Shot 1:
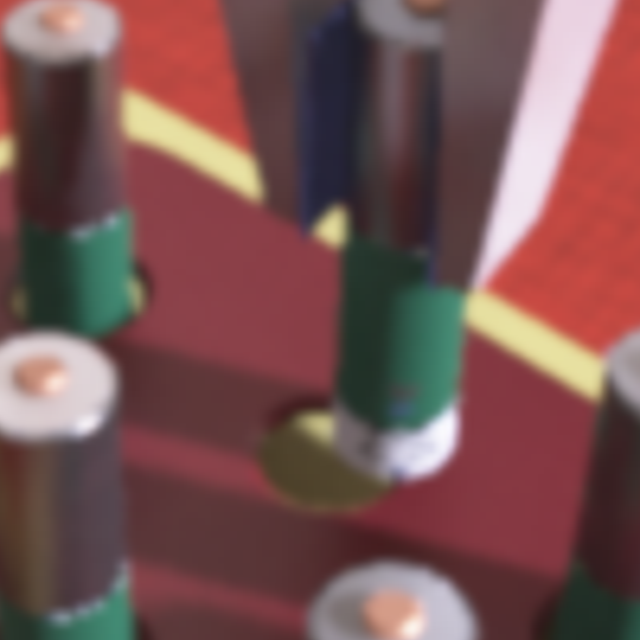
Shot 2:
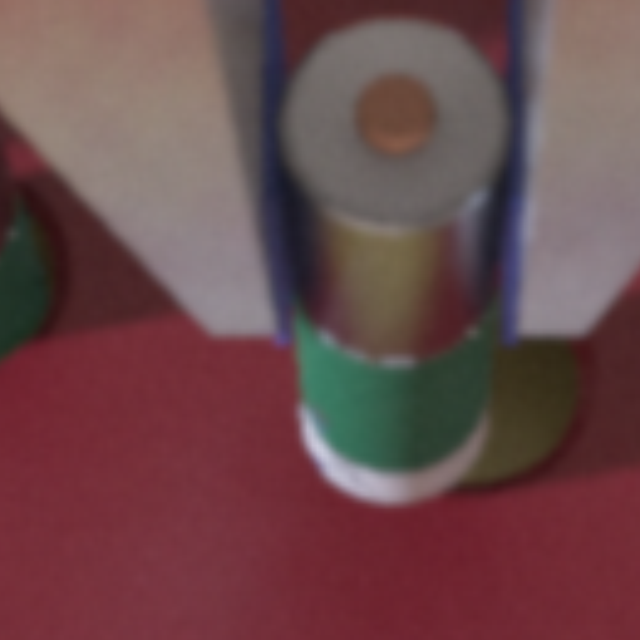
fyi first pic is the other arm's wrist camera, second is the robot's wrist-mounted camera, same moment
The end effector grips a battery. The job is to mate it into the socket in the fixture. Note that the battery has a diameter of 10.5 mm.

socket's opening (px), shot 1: (327, 451)
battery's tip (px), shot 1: (391, 436)
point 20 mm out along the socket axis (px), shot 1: (336, 276)
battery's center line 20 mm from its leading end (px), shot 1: (405, 259)
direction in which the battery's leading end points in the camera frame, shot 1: [-0.01, 0.66, 0.75]
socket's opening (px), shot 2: (474, 374)
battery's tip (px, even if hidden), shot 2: (395, 416)
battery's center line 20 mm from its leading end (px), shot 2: (395, 299)
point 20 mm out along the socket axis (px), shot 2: (483, 255)
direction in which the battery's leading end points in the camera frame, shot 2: [-0.01, 0.31, 0.95]
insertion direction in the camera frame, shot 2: [-0.01, 0.31, 0.95]
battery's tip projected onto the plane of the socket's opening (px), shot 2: (395, 424)
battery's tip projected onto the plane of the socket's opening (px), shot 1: (390, 450)
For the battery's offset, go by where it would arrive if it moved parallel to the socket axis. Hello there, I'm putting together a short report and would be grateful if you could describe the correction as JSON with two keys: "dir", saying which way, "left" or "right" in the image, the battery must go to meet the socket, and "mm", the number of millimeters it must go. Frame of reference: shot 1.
{"dir": "left", "mm": 5}
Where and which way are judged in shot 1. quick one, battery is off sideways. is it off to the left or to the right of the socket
to the right
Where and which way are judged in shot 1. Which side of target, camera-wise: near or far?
Far.
